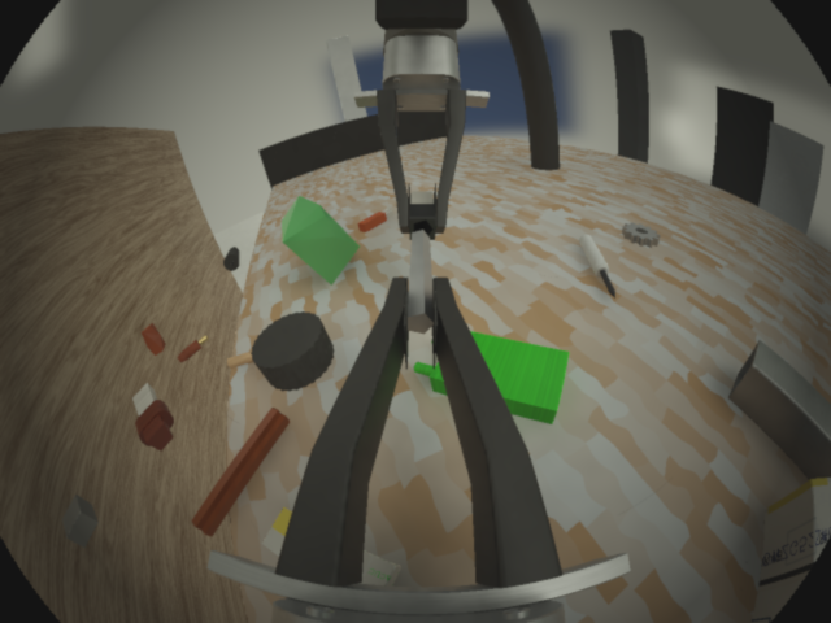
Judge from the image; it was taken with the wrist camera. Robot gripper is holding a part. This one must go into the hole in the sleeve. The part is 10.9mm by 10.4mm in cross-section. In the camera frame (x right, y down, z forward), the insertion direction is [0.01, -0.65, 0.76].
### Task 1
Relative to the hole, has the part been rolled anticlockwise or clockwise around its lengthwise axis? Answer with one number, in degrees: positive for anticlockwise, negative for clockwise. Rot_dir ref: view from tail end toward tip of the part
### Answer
0

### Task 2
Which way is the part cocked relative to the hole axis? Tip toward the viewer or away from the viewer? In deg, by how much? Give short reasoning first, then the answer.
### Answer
If it were straight, the part would be seen about 26° from end-on
It's seen about 26° from end-on
Its tail end leans 26 - 26 = 0°
Final answer: 0°
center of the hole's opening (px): (422, 229)
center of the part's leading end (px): (419, 238)
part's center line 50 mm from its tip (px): (419, 288)
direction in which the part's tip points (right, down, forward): [0.01, -0.65, 0.76]
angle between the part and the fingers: 0°
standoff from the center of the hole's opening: 11.8 mm
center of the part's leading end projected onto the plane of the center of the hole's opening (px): (419, 229)
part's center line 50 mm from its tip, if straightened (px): (419, 288)
